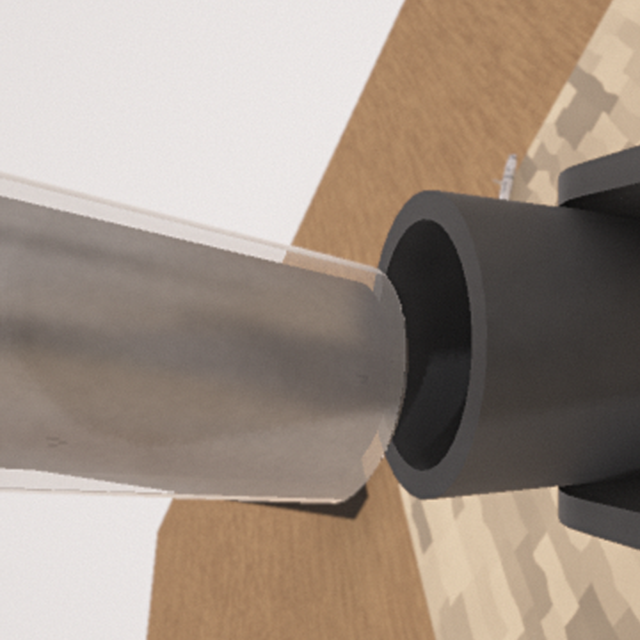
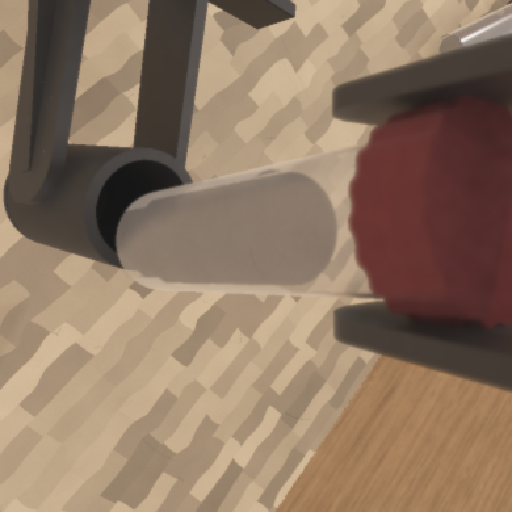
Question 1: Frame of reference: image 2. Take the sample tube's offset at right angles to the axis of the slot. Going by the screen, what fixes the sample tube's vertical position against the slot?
Bring it higher
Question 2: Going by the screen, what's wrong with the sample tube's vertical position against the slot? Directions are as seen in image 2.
It's low
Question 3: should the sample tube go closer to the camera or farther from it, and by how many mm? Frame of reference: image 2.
closer to the camera, 4.4 mm
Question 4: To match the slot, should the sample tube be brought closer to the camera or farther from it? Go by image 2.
Closer
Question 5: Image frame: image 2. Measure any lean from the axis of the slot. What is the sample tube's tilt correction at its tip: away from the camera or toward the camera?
The tip needs 9° toward the camera.
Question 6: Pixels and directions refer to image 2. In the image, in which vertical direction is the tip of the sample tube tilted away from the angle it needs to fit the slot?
Down
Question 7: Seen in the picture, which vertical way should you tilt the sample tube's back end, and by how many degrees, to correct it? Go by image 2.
Down, 9°
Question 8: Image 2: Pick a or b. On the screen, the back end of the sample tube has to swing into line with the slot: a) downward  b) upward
a
